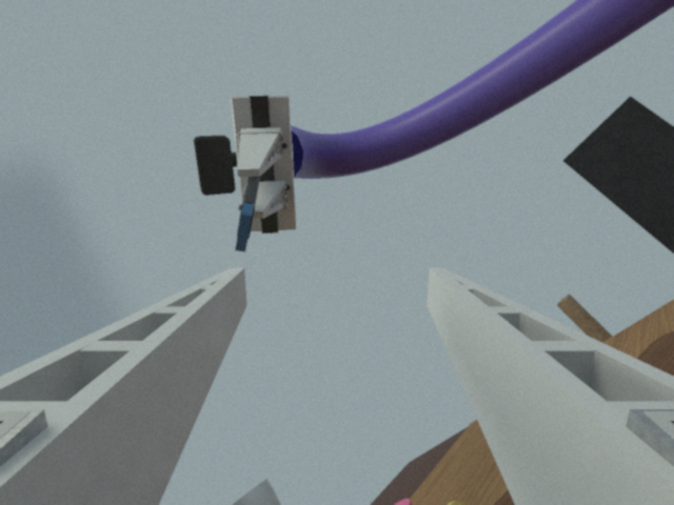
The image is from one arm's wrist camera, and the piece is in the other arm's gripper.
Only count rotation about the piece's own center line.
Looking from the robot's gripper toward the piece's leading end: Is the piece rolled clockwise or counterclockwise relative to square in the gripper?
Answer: counterclockwise
